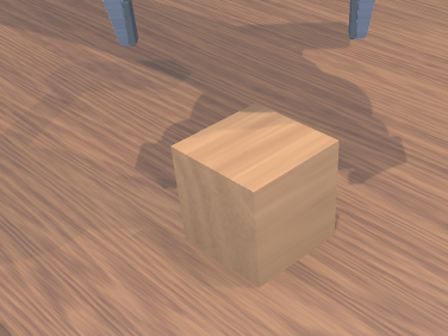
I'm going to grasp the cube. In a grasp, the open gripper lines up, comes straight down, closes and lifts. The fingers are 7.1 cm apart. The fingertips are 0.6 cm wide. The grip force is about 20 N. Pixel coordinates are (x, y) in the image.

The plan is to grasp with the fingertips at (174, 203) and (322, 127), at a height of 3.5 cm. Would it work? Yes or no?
Yes
